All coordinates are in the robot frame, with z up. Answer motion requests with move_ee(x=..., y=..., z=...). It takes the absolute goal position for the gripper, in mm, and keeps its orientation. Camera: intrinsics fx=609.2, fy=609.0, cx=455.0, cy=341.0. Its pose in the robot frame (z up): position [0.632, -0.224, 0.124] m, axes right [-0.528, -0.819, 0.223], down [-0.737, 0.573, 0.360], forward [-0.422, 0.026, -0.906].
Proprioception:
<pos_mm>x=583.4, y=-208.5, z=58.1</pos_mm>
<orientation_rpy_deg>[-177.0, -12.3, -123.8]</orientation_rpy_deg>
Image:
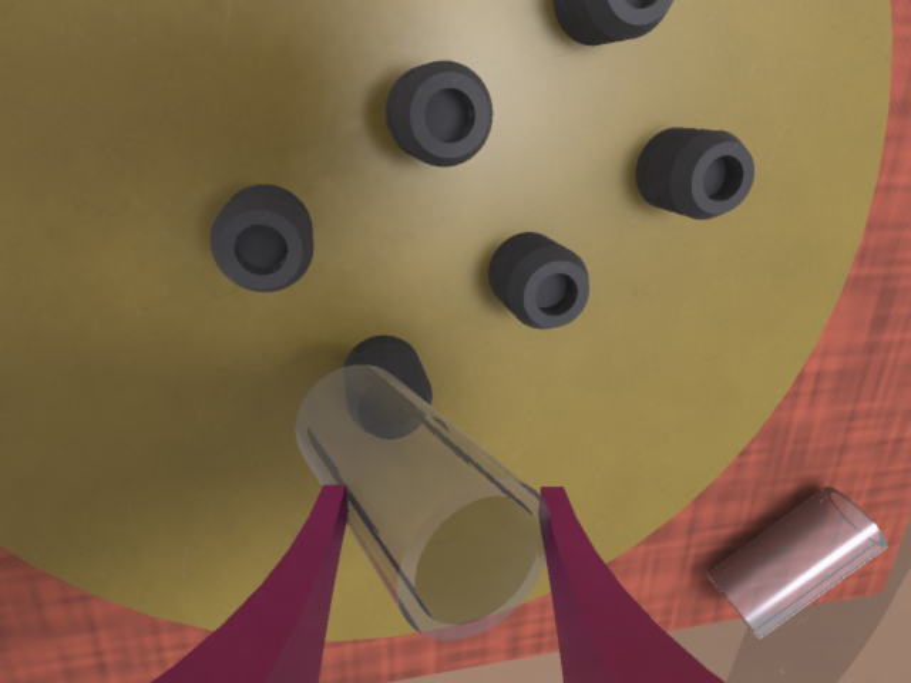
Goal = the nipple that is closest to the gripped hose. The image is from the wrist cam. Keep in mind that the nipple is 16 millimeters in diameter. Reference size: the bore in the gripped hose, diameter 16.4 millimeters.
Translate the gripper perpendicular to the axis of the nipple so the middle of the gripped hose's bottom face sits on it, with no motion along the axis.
move_ee(x=579.4, y=-214.4, z=58.1)
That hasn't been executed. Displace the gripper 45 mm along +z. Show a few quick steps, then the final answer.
Now at x=583.4, y=-208.5, z=58.1
Move by x=0.0, y=0.0, z=45.0
x: 583.4 + 0.0 = 583.4
y: -208.5 + 0.0 = -208.5
z: 58.1 + 45.0 = 103.1
Answer: move_ee(x=583.4, y=-208.5, z=103.1)
